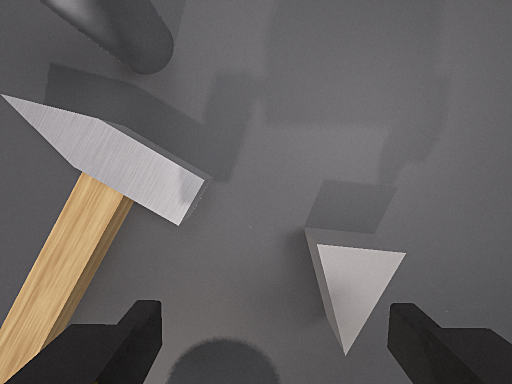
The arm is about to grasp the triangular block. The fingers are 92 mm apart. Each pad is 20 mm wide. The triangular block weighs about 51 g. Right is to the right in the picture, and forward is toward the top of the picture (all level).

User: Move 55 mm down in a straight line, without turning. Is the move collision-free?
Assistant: No
